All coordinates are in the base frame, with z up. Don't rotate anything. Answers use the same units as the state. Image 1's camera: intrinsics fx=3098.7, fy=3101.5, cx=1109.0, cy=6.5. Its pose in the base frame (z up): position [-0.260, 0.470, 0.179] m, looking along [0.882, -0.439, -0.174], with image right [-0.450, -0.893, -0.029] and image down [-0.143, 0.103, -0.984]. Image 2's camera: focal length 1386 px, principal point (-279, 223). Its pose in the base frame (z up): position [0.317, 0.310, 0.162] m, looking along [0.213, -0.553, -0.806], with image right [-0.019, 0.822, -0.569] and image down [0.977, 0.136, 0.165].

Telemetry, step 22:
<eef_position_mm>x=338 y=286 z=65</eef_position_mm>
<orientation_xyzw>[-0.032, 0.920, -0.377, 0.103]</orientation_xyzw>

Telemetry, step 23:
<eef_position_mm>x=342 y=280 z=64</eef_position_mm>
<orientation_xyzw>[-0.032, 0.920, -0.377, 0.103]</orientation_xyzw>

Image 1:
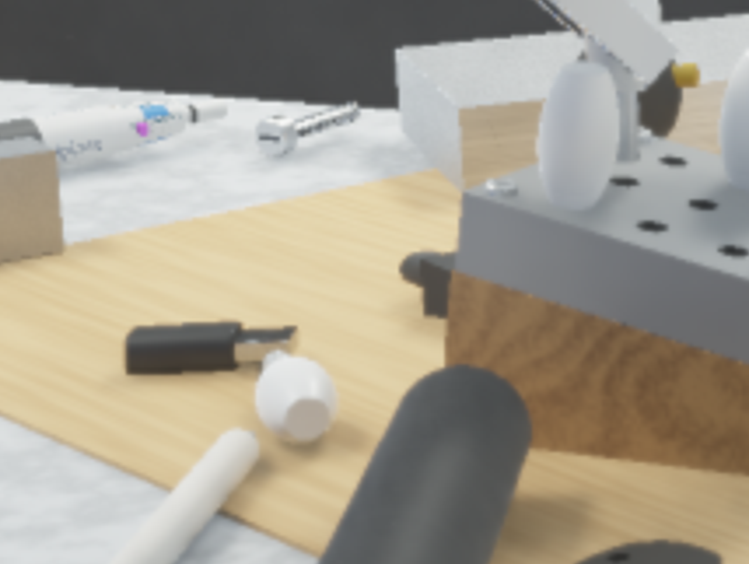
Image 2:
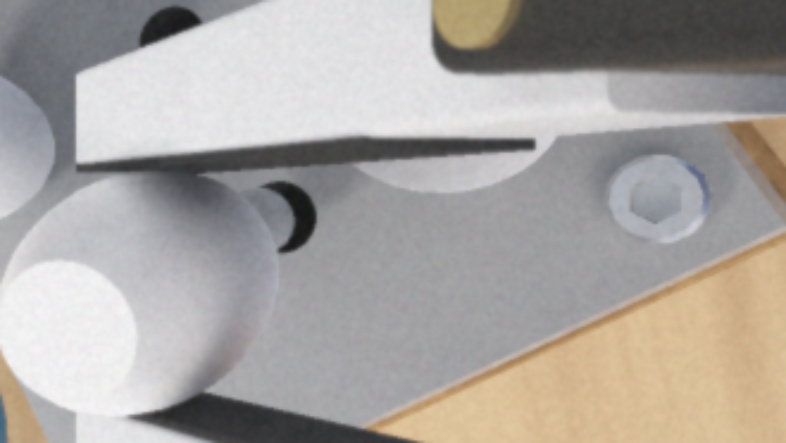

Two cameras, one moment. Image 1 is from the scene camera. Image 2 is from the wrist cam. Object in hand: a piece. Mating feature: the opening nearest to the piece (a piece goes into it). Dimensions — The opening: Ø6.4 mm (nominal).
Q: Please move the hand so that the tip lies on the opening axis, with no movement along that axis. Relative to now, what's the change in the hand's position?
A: x=0 y=0 z=0
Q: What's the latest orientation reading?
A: [-0.032, 0.920, -0.377, 0.103]
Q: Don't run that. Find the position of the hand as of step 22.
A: x=338 y=286 z=65
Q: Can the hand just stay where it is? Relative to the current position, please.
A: x=0 y=0 z=0
